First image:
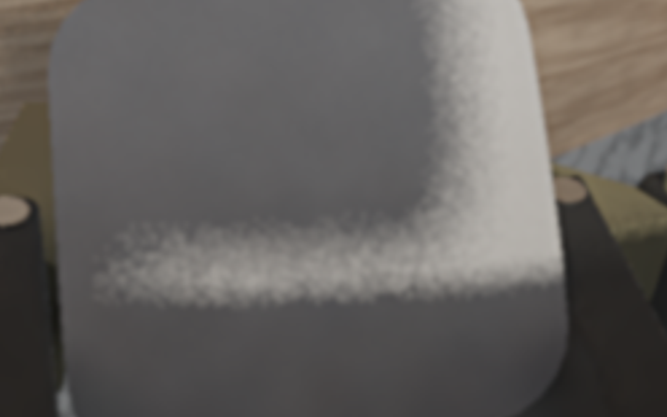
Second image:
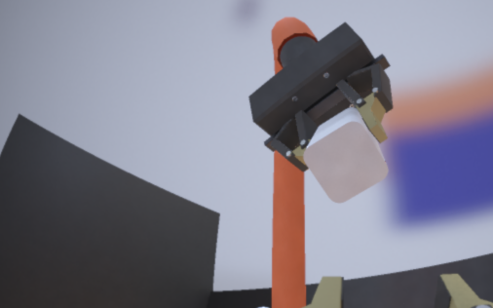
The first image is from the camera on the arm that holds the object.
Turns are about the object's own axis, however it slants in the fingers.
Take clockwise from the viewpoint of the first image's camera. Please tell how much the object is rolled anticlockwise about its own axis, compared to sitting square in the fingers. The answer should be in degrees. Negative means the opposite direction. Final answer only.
4
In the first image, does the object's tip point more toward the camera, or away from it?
away
